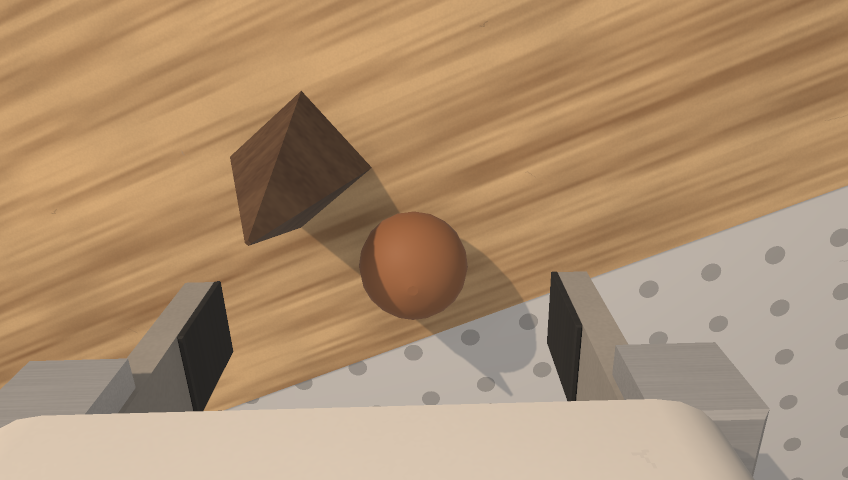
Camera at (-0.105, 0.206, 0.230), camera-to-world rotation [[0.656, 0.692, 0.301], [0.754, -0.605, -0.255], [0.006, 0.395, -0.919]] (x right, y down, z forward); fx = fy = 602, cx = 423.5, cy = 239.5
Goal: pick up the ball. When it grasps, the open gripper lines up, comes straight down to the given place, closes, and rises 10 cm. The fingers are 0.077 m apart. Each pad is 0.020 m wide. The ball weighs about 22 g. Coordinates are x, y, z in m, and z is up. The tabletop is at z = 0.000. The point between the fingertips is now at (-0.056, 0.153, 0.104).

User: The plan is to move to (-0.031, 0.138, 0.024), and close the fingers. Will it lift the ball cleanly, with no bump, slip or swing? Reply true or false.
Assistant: true

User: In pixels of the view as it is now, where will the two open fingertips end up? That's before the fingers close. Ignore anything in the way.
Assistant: (311, 271) and (513, 265)

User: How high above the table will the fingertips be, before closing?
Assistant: 0.024 m
